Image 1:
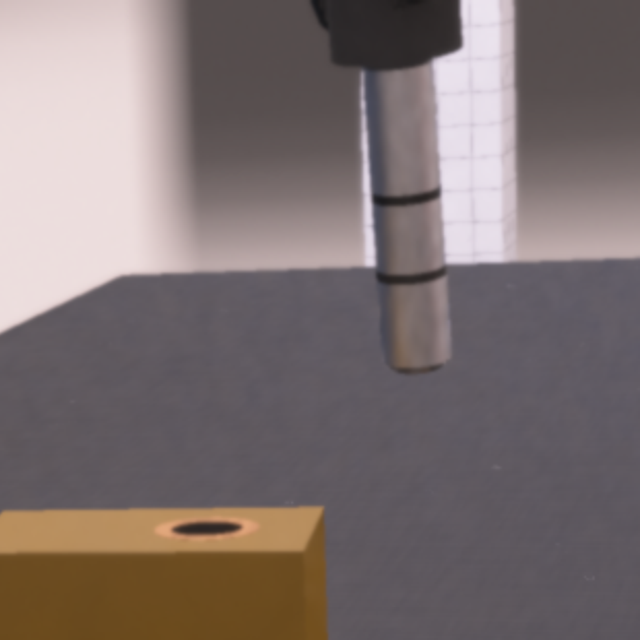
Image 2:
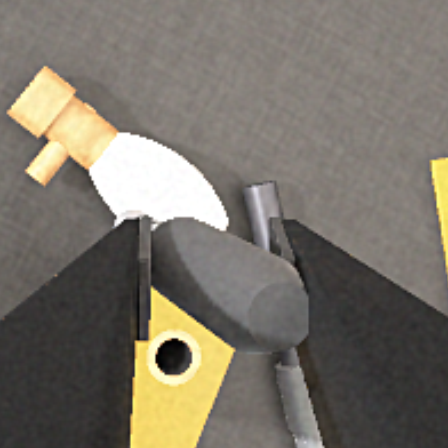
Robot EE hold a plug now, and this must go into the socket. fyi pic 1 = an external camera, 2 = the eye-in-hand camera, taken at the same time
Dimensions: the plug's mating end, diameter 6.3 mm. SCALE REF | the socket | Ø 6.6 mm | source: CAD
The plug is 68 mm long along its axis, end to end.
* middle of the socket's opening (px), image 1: (206, 528)
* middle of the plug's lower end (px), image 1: (417, 367)
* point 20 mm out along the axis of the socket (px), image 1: (198, 313)
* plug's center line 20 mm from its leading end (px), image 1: (403, 160)
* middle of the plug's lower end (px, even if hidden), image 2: (131, 227)
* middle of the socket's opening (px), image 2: (173, 357)
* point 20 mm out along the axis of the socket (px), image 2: (193, 378)
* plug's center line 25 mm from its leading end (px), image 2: (172, 252)
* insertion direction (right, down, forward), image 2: [-0.15, 0.05, 0.99]
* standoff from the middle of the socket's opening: 11.8 mm
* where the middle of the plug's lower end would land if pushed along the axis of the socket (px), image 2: (123, 223)
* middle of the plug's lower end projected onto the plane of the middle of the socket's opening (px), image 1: (419, 488)
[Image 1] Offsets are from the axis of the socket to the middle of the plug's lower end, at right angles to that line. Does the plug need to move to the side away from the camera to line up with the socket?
No
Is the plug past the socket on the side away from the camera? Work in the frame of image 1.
Yes
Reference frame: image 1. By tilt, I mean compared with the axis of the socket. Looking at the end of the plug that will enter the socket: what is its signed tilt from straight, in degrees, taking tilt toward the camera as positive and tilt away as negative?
-8°
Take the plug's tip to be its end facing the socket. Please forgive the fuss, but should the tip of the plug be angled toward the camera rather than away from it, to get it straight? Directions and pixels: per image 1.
Yes
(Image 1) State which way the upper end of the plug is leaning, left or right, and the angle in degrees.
Left, 3 degrees
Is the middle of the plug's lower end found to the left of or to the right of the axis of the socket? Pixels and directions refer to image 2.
left
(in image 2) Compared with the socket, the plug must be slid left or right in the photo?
Right
